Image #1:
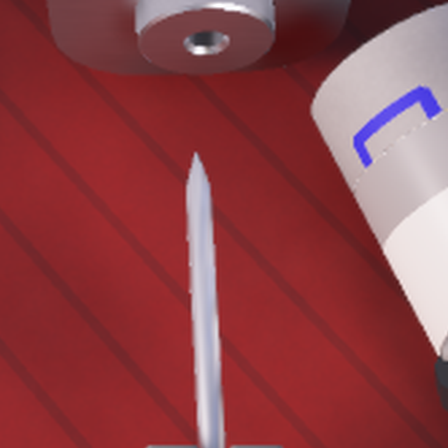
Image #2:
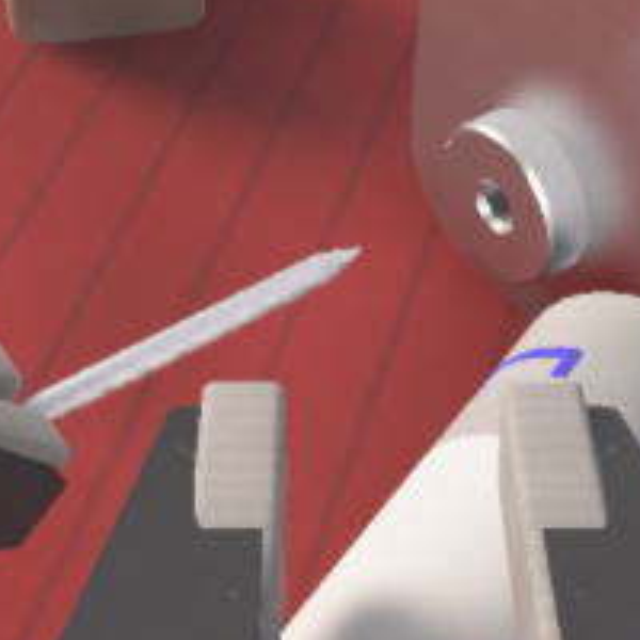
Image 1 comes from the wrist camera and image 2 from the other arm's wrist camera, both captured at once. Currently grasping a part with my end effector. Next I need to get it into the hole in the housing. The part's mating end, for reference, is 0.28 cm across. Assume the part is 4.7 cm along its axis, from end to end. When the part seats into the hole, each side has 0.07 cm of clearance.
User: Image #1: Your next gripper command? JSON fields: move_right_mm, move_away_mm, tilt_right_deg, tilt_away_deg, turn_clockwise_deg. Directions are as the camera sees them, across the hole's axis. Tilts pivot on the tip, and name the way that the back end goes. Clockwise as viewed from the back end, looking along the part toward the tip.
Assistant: {"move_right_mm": 1.9, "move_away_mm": 0.4, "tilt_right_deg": 0, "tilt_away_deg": -2, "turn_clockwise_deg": 0}
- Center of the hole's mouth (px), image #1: (206, 43)
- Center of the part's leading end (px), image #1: (196, 153)
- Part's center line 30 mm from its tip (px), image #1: (210, 416)
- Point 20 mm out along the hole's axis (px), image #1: (215, 199)
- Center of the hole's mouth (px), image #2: (494, 206)
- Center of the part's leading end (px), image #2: (359, 250)
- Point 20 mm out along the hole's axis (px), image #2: (320, 288)
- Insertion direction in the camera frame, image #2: [0.82, -0.34, 0.46]
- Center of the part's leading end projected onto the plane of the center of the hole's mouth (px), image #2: (481, 192)
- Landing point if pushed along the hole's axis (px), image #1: (190, 42)
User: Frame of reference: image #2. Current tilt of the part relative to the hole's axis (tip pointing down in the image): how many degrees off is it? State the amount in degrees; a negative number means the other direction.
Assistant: -1.5
